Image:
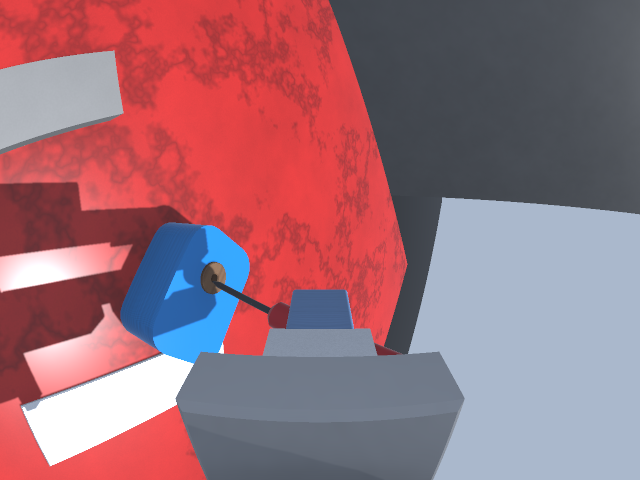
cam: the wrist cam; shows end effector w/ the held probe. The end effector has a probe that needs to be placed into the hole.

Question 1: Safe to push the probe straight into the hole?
Not yet. Swing the probe's back end 11° toward the top of the picture and 6° to the near side, pivoting on its leading end. Move the probe 1.6 mm toward the top of the picture and 1.5 mm to the far side. Then slide it straight in.

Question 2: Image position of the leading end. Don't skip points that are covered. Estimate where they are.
[212, 281]

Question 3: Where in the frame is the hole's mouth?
[215, 278]

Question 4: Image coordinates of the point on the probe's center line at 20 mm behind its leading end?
[243, 297]

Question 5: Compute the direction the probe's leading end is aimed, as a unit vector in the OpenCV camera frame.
[-0.86, -0.29, 0.42]

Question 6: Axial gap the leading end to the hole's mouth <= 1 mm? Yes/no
Yes

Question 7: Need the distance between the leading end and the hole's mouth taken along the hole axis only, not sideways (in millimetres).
0.2 mm

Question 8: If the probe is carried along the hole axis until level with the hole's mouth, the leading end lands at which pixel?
[212, 281]
